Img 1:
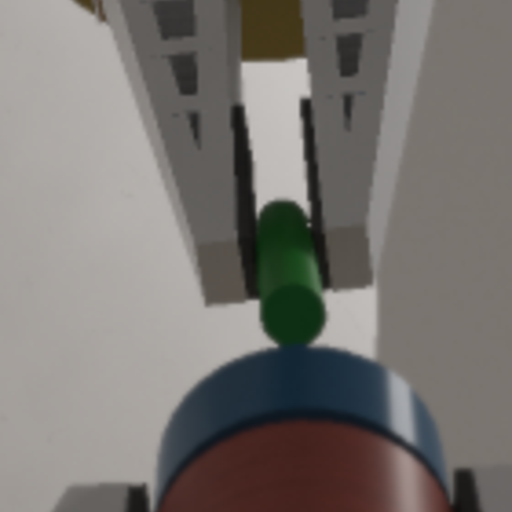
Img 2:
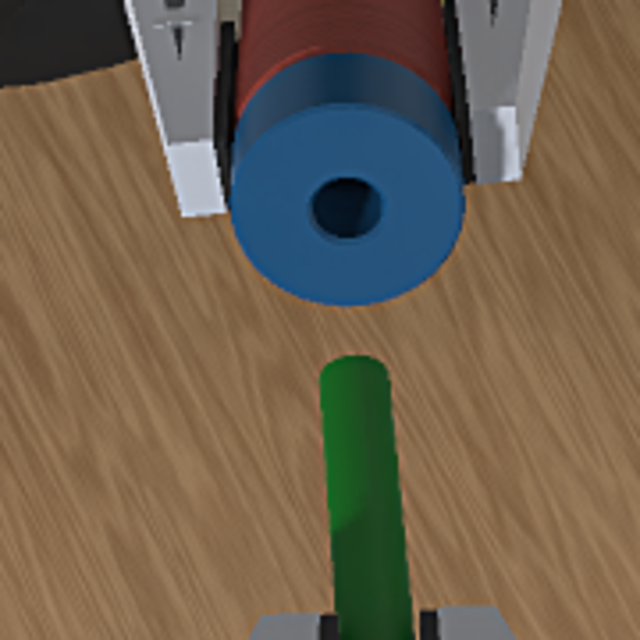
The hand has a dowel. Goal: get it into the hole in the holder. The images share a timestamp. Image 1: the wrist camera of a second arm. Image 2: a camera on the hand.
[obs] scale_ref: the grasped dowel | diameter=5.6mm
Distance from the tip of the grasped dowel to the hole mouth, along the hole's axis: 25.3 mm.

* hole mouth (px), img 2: (348, 211)
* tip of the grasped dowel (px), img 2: (354, 378)
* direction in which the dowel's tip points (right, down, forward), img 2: [-0.09, -0.80, 0.59]
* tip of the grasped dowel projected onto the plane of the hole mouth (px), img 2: (348, 210)
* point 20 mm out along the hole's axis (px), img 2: (352, 340)
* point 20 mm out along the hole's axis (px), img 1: (295, 346)
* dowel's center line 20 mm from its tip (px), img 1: (287, 269)
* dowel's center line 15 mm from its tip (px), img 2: (367, 531)
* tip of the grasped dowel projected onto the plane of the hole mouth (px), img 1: (300, 468)
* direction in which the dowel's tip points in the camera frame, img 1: [0.08, 0.24, -0.97]

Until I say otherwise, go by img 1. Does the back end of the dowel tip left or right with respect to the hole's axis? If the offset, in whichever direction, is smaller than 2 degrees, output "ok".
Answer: ok

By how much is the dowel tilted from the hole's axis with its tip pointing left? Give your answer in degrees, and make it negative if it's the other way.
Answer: -1

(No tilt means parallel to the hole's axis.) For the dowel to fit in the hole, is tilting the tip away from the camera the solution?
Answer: Yes

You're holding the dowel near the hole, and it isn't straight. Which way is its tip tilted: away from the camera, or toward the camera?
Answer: toward

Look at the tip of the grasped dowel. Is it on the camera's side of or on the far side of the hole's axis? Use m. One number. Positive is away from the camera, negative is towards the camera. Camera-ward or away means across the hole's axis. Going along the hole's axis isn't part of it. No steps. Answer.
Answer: 0.000

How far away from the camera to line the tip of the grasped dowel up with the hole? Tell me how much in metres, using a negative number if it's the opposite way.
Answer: 0.000
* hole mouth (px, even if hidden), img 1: (301, 469)
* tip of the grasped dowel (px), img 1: (293, 316)
